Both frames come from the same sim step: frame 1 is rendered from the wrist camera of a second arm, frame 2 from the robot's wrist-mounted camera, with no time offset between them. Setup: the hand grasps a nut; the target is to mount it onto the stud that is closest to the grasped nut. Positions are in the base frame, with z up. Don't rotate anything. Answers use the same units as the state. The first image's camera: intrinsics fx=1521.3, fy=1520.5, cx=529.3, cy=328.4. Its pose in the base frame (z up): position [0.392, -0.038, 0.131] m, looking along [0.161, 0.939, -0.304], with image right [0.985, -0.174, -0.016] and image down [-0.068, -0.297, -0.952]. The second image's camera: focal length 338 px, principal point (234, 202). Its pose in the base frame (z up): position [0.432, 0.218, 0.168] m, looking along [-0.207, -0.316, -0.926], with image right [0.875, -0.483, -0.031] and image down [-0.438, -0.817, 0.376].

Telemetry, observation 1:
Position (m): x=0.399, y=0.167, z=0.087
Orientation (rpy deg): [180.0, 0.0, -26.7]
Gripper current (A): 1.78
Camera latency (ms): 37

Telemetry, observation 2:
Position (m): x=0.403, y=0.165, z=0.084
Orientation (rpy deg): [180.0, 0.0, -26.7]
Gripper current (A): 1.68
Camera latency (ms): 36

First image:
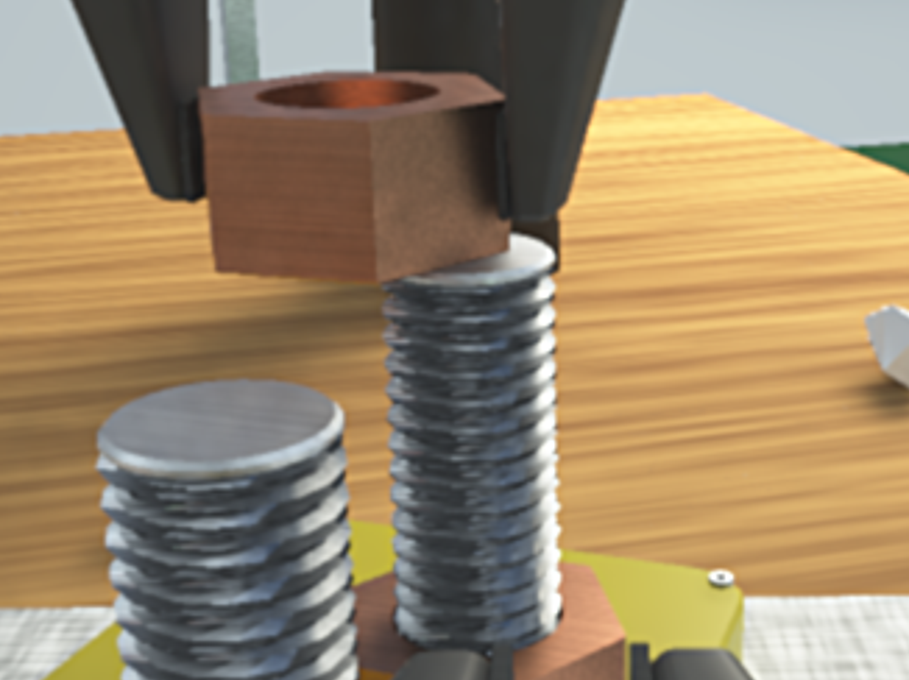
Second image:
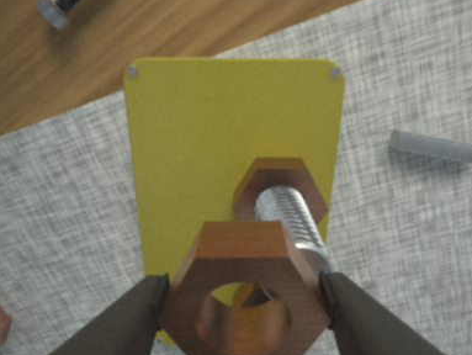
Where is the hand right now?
x=0.403, y=0.165, z=0.084

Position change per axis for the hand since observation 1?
x=0.004, y=-0.002, z=-0.003
